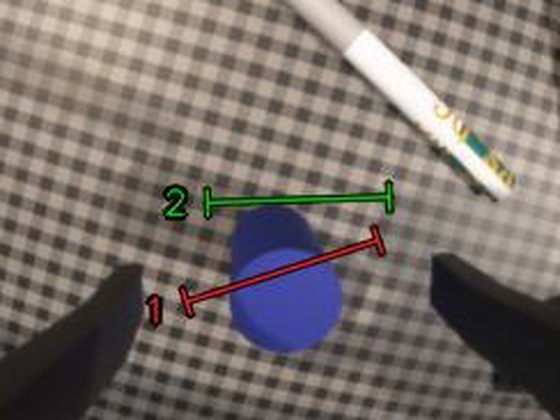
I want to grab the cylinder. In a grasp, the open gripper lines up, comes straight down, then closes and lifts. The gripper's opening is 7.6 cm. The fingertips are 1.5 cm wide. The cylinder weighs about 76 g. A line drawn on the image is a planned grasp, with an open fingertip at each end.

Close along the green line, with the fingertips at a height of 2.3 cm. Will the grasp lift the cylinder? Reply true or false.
false
